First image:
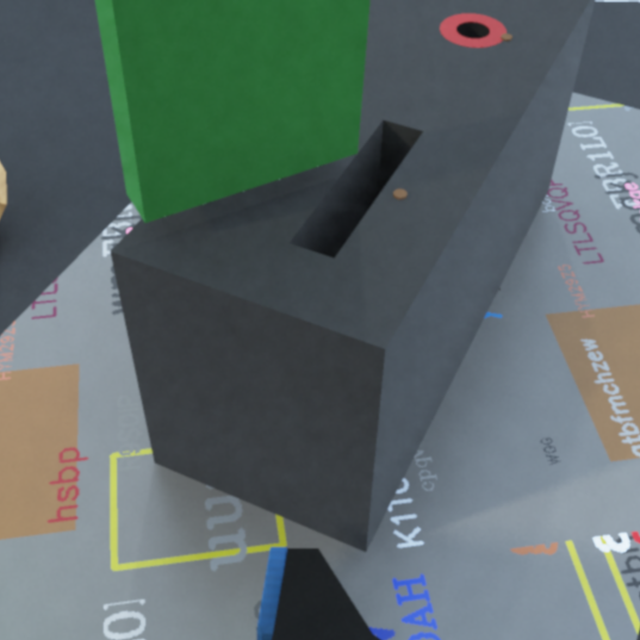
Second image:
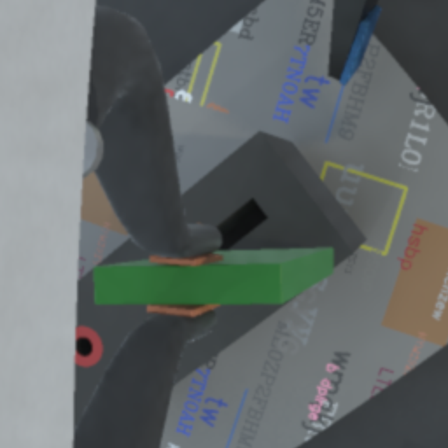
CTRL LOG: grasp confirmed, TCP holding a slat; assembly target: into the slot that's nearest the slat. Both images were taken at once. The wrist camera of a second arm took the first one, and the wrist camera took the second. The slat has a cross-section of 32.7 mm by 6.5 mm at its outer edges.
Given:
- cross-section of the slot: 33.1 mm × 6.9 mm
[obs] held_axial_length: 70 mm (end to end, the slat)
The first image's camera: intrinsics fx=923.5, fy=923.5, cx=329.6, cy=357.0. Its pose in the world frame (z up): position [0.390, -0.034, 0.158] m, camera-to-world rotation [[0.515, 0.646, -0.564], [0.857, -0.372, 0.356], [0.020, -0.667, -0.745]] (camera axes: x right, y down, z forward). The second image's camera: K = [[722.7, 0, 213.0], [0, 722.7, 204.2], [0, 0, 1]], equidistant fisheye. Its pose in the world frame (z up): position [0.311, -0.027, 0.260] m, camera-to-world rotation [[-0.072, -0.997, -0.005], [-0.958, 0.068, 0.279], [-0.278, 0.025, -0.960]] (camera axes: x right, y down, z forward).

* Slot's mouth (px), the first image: [360, 183]
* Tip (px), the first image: [245, 174]
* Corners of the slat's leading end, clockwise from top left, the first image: [127, 195], [335, 129], [357, 154], [145, 224]
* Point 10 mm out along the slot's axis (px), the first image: [364, 125]
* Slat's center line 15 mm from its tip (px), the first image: [242, 81]
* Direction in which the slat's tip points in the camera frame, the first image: [-0.04, 0.63, 0.77]
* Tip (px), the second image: [270, 262]
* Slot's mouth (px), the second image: [213, 245]
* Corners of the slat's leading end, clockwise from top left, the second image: [208, 251], [332, 247], [333, 273], [209, 275]
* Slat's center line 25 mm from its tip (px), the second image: [247, 268]
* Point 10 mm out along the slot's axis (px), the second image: [202, 248]
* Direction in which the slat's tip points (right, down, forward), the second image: [0.28, 0.02, 0.96]
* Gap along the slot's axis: 4.5 mm
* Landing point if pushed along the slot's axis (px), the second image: [273, 260]
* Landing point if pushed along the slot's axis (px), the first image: [247, 199]
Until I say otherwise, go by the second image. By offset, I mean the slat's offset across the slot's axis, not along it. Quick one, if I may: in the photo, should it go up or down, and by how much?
Up, 3.7 mm
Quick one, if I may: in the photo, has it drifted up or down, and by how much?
Down, 3.7 mm
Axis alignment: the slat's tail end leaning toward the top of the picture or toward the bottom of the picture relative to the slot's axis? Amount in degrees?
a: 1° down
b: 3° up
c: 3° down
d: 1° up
b
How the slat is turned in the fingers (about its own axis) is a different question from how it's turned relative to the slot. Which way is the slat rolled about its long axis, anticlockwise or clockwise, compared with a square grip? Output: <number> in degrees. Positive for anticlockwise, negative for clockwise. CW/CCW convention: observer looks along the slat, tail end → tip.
5
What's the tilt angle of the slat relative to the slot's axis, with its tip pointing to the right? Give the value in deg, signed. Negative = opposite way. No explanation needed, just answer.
0
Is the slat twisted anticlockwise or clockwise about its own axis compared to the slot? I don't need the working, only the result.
Clockwise
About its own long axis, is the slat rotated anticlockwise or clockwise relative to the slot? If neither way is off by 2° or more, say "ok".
Clockwise
